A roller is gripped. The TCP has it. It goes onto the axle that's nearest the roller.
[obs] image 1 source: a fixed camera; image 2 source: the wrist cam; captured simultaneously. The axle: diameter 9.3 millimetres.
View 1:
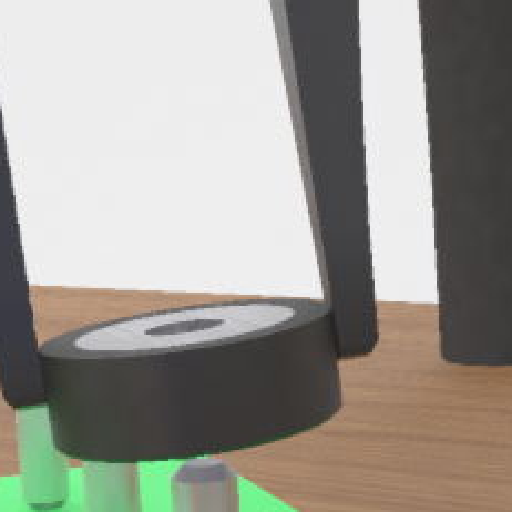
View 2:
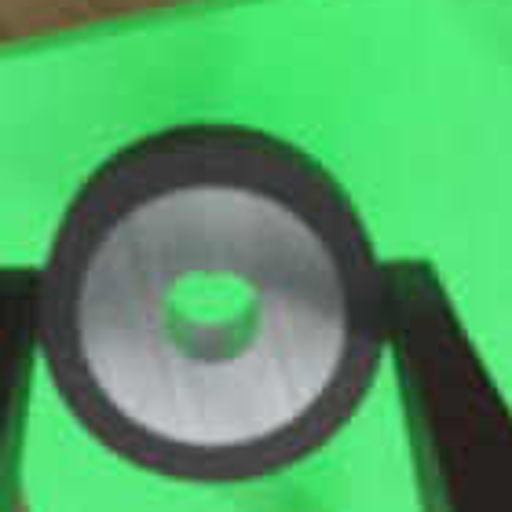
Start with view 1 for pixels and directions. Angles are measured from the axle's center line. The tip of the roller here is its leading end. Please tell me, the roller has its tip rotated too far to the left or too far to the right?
Too far to the right.

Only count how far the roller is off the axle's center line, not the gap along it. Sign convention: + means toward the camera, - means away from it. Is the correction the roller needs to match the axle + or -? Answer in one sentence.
The correction is +.

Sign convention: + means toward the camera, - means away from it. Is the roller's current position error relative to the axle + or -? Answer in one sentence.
The error is -.

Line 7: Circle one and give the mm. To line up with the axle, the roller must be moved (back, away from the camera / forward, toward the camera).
Forward, toward the camera, 3.0 mm
